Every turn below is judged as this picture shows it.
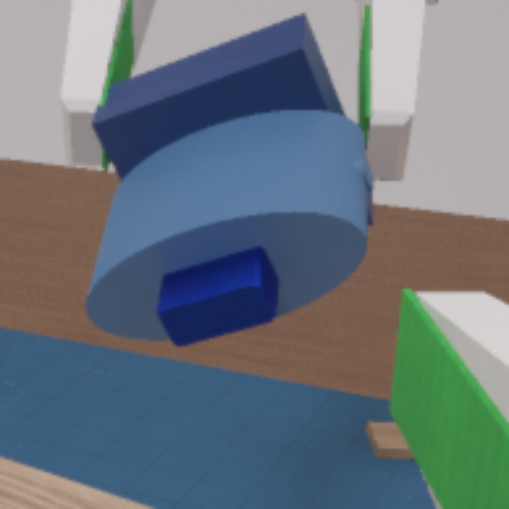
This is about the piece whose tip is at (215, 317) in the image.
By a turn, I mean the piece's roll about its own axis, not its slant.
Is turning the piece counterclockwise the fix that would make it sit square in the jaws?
no
